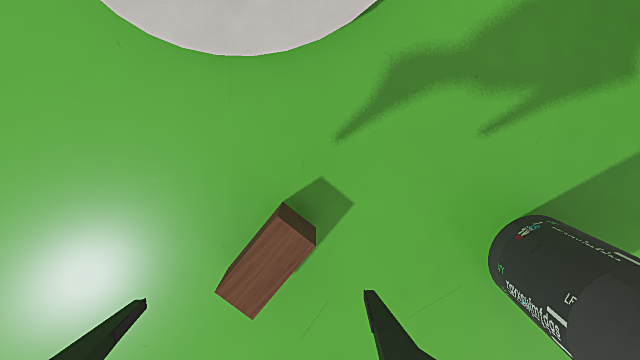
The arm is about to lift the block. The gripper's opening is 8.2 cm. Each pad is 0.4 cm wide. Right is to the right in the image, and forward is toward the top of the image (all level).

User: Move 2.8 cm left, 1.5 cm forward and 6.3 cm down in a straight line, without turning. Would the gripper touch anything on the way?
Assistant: No.
